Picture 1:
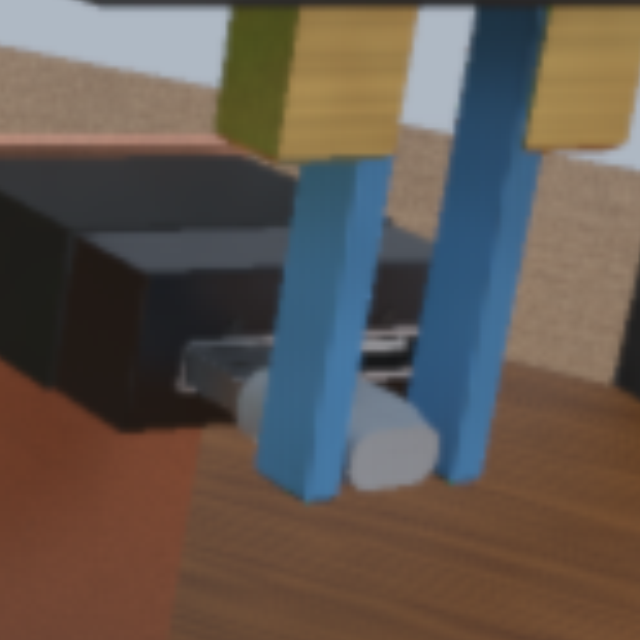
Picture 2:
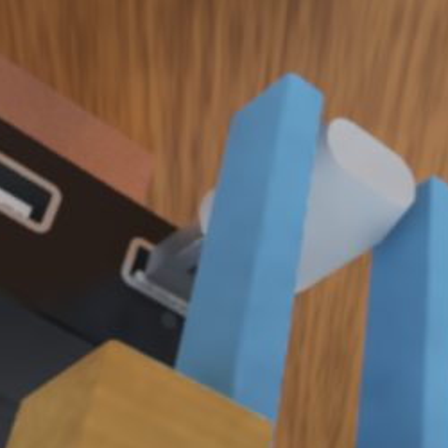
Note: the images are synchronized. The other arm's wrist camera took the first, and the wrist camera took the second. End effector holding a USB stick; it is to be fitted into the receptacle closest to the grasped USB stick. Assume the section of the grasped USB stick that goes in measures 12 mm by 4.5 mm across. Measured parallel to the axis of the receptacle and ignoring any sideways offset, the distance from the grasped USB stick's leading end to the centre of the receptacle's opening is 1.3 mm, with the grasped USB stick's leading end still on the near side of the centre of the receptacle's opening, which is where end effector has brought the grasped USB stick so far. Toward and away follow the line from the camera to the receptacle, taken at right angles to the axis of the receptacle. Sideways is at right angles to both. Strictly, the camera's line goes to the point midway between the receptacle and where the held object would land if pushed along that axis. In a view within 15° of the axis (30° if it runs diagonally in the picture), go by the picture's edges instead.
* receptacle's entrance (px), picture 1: (228, 364)
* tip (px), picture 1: (229, 364)
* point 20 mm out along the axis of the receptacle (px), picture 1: (329, 422)
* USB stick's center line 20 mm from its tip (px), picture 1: (331, 422)
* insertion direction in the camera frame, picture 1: [-0.46, -0.33, 0.83]
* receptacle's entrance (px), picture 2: (176, 285)
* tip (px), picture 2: (189, 287)
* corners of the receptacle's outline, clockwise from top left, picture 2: (138, 244), (222, 294), (214, 326), (128, 276)
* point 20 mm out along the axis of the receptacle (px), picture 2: (288, 208)
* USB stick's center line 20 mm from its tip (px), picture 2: (301, 211)
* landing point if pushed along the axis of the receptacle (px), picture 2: (182, 292)
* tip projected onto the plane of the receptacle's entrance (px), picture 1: (223, 361)
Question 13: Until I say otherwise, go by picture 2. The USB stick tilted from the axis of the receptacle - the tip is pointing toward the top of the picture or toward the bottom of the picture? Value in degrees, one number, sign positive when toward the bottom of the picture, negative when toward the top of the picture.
0
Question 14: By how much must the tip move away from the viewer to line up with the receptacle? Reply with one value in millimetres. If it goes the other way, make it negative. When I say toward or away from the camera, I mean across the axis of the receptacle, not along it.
-0.1
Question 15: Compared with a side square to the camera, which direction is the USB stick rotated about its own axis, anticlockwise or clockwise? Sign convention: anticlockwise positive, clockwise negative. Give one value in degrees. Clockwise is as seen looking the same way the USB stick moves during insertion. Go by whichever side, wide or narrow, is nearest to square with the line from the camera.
34
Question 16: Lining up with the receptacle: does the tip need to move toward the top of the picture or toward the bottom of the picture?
up
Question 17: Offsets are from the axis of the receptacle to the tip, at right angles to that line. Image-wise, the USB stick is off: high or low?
Low
